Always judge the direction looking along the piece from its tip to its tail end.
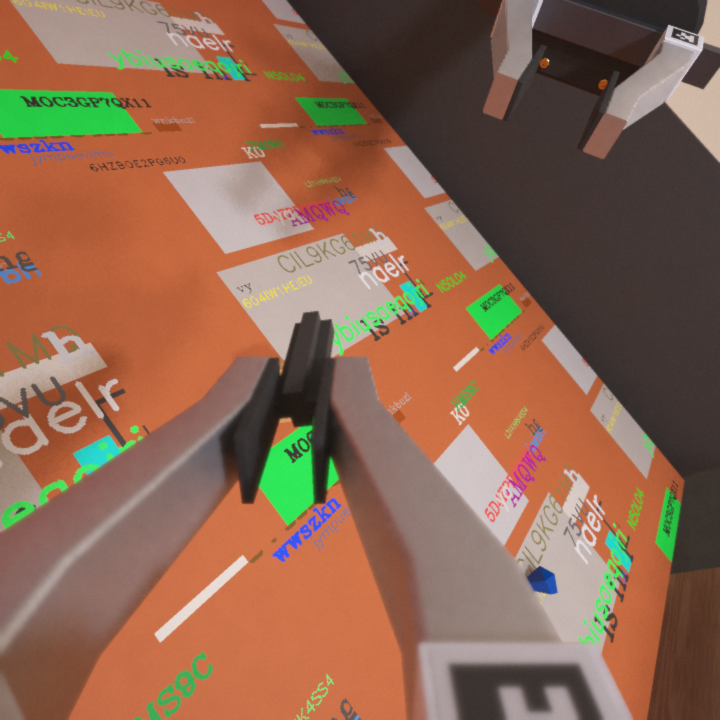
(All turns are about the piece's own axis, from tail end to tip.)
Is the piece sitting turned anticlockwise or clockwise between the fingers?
Clockwise
